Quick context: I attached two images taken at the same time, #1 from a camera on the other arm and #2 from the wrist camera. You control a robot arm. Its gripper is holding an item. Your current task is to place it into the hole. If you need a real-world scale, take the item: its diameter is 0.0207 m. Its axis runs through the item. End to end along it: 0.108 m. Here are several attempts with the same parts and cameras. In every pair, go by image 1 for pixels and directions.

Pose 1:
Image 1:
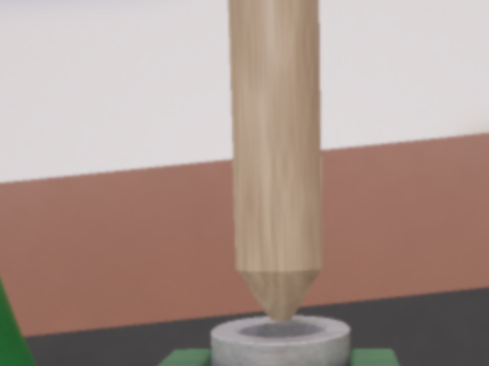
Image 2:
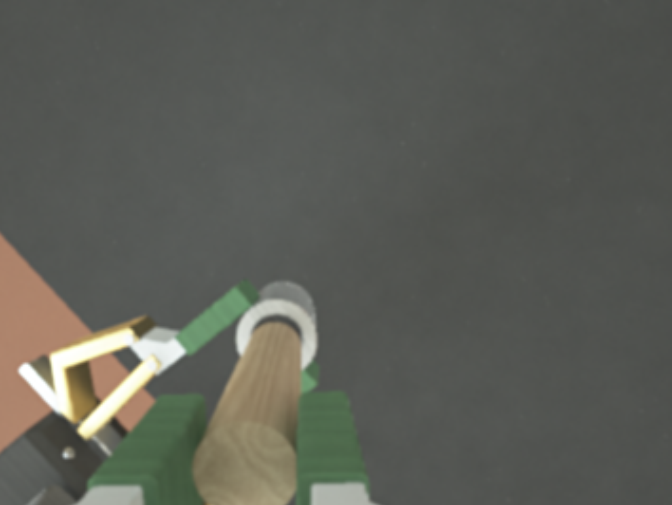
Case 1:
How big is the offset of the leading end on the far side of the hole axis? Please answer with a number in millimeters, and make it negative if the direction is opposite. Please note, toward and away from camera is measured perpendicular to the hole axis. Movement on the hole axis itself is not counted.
0.0
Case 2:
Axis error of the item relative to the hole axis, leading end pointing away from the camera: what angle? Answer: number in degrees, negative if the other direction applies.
0.0
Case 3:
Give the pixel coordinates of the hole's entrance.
(281, 327)

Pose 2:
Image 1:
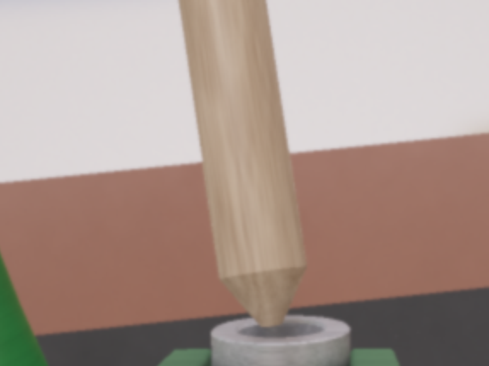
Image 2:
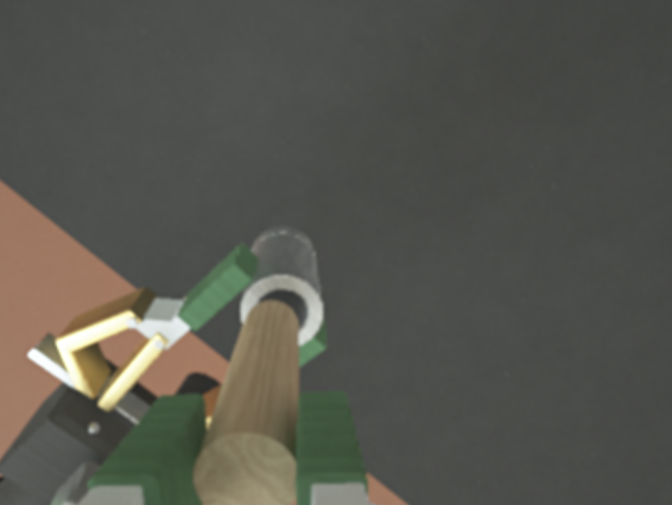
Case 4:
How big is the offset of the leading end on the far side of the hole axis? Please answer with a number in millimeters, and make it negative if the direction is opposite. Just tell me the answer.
-2.9
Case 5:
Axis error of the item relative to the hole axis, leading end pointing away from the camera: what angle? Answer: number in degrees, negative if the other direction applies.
-7.1
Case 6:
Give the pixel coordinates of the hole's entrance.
(281, 327)

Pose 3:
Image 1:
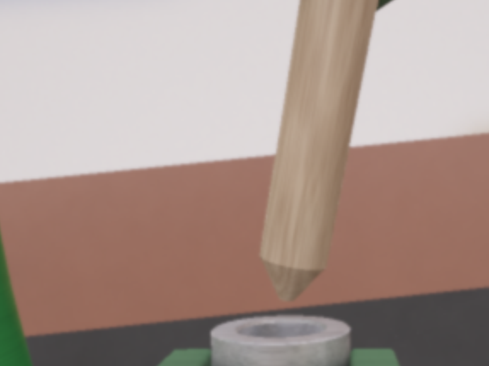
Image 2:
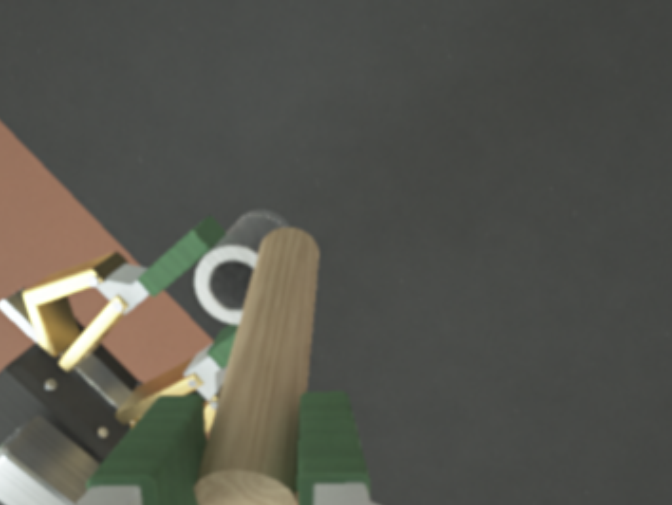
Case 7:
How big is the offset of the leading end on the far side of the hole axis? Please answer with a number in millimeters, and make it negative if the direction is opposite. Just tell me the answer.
31.7
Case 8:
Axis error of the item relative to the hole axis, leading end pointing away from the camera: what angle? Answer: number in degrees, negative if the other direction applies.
9.4
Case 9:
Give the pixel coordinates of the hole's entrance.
(281, 327)

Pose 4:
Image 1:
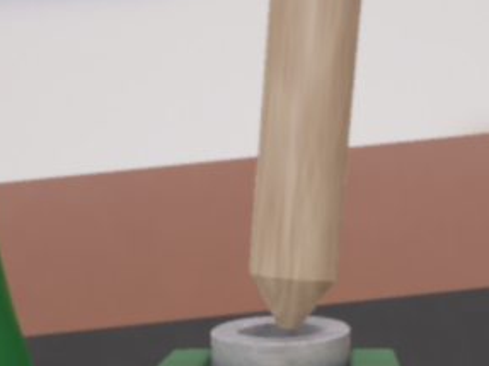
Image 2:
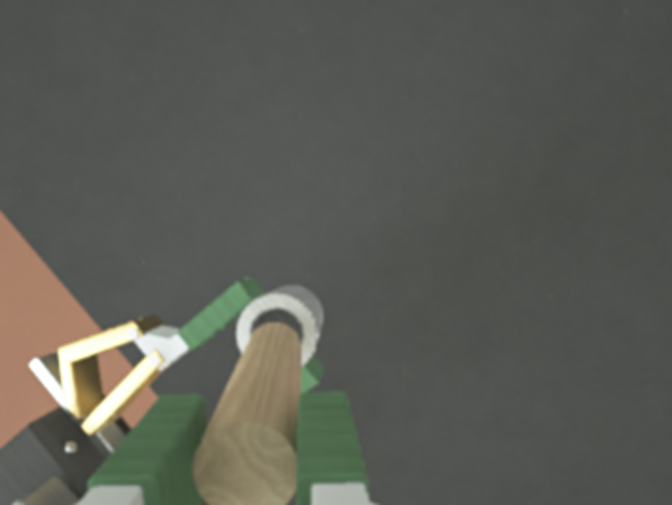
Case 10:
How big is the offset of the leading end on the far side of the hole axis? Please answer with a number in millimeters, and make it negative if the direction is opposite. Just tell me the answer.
-1.8
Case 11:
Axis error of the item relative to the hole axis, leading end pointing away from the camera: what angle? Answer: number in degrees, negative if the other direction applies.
-0.1
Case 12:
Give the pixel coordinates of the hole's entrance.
(281, 327)

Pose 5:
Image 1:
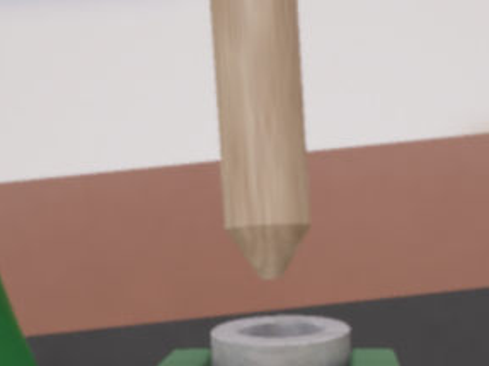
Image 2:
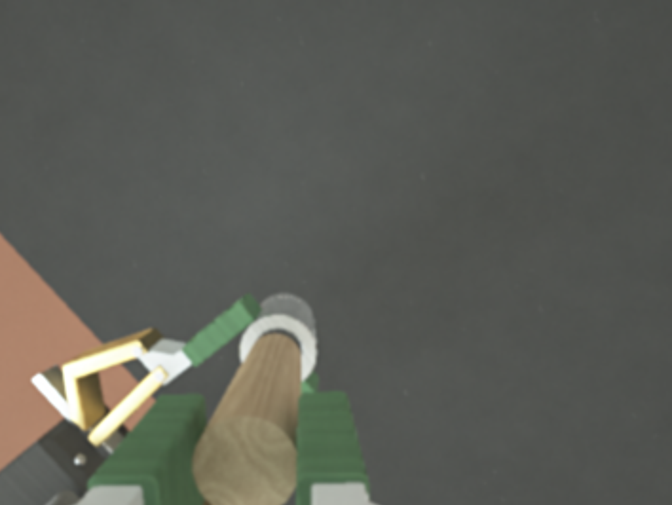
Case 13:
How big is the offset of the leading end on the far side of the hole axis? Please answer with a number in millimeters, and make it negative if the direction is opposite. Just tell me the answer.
2.1
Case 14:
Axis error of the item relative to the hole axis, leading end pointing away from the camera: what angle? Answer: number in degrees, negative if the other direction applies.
-2.3
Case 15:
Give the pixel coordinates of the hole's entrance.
(281, 327)

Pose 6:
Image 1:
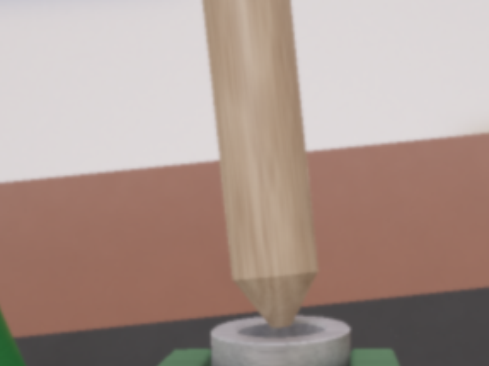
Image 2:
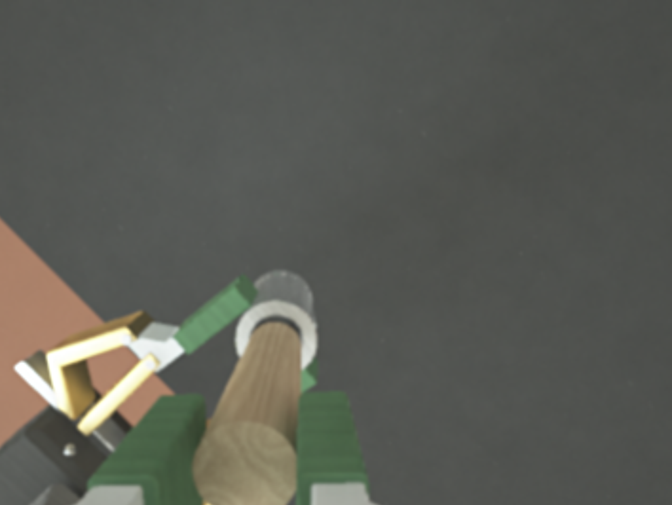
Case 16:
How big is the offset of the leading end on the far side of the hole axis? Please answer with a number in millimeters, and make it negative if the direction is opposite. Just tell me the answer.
0.0
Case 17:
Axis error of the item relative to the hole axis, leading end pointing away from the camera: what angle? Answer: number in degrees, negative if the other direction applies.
-3.2
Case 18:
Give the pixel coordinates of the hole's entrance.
(281, 327)
